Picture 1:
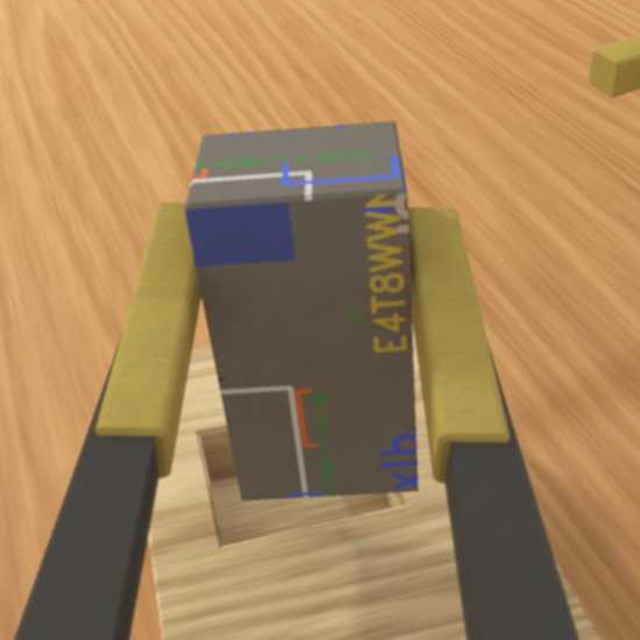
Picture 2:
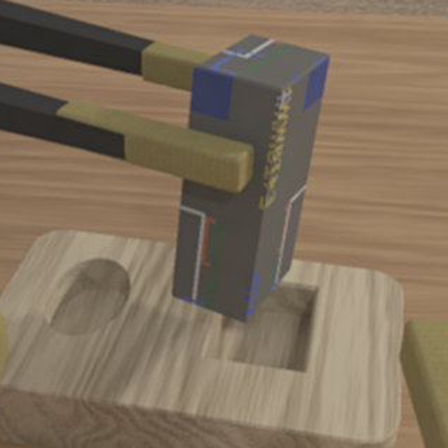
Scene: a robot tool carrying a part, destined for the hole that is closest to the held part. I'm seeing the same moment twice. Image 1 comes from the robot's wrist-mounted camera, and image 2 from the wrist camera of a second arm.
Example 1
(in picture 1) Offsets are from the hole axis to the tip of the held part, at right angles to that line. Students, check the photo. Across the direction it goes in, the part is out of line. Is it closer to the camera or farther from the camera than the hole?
Closer
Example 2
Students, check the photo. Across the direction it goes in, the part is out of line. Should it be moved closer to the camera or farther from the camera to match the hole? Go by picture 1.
Farther
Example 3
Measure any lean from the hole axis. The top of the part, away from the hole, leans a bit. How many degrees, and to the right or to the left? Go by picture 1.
6° to the left
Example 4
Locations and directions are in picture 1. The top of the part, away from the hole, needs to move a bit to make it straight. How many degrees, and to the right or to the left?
6° to the right
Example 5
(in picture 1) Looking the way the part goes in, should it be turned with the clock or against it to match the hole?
Against it
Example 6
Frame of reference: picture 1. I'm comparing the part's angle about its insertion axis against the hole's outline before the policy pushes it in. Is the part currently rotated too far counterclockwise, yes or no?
No.
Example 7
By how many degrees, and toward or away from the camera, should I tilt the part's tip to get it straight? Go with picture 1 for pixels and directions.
2 degrees, away from the camera.
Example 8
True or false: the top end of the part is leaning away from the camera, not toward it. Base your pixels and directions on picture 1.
True
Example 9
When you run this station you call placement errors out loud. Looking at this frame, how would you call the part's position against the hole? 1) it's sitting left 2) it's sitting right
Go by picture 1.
2
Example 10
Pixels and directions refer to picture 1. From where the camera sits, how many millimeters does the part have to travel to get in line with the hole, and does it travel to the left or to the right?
4.9 mm, to the left
